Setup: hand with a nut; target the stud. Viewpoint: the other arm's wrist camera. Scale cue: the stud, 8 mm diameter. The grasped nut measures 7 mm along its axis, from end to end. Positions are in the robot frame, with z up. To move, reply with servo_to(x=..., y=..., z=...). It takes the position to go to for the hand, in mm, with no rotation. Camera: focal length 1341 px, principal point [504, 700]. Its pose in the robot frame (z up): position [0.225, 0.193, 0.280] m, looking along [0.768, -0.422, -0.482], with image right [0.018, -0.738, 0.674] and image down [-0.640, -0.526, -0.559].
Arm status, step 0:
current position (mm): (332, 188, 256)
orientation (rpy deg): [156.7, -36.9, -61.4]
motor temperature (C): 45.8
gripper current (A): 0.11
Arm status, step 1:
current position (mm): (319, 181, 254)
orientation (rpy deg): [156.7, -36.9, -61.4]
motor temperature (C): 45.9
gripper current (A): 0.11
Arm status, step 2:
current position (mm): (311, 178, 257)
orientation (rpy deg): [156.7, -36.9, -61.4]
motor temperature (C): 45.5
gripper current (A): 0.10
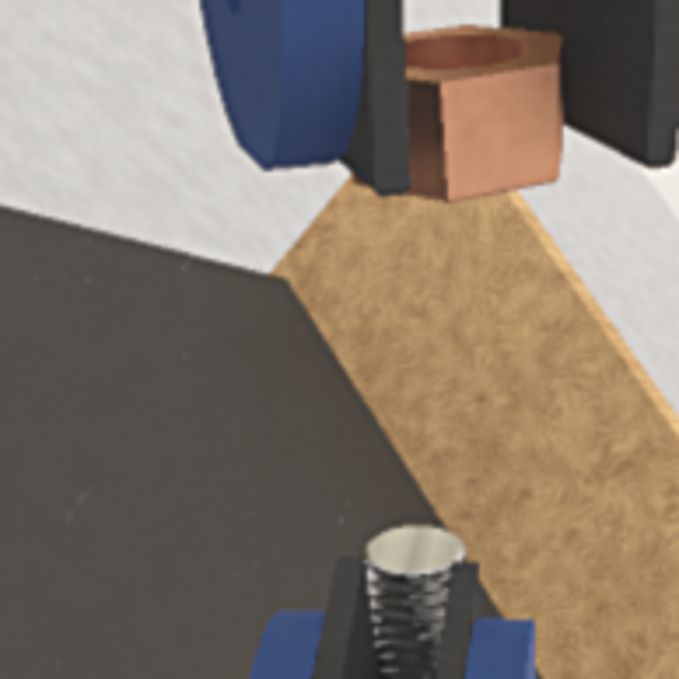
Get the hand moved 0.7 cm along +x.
servo_to(x=318, y=178, z=257)

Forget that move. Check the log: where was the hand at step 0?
(332, 188, 256)

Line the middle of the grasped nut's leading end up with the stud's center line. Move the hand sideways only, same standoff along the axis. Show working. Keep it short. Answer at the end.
Now at (311, 178, 257)
Move by (2, 3, -3)
x: 311 + 2 = 313
y: 178 + 3 = 181
z: 257 - 3 = 254
So: servo_to(x=313, y=181, z=254)
